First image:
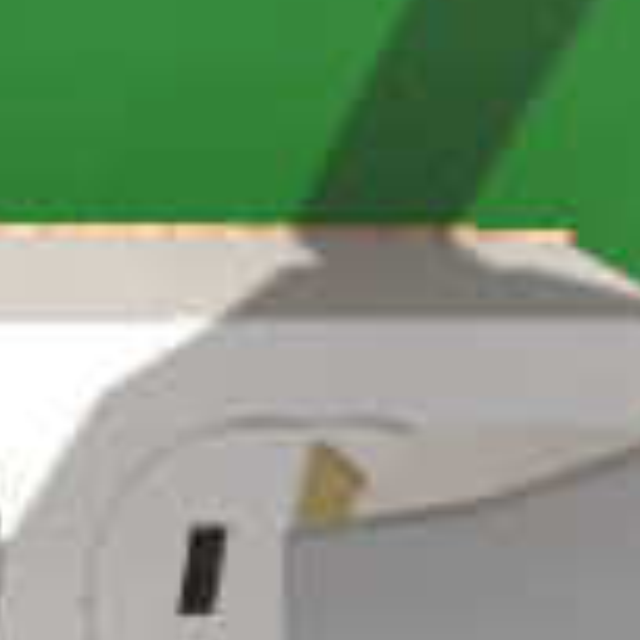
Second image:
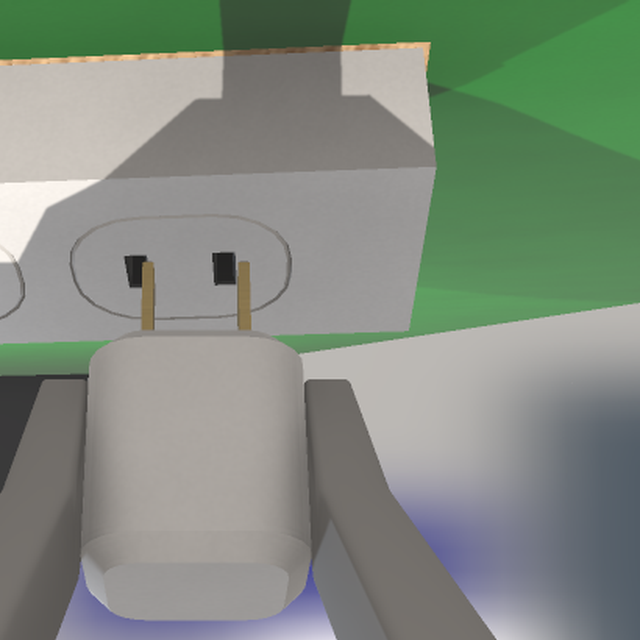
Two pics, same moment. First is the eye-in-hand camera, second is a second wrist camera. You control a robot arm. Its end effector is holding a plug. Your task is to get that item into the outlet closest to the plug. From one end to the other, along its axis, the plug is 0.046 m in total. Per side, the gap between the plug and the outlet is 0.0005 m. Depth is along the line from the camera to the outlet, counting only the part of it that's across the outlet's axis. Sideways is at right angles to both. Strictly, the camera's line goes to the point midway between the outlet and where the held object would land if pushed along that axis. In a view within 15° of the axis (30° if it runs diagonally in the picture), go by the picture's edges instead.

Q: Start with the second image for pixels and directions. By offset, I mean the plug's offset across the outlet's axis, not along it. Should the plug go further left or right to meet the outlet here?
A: left

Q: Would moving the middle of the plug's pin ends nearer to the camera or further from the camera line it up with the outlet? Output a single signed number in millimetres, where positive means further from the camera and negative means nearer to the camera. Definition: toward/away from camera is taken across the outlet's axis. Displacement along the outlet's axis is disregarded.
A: 12
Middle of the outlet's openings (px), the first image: [274, 566]
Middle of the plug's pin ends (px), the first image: [383, 481]
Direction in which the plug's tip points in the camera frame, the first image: [-0.33, -0.48, 0.82]
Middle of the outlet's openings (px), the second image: [181, 270]
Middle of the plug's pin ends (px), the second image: [196, 273]
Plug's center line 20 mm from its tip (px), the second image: [196, 402]
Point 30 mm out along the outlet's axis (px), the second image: [180, 452]
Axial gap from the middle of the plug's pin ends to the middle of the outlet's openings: 9 mm
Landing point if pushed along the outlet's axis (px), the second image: [196, 221]
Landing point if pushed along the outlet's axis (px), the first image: [331, 435]

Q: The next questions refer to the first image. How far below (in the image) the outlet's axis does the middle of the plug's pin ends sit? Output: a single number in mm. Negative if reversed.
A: -11
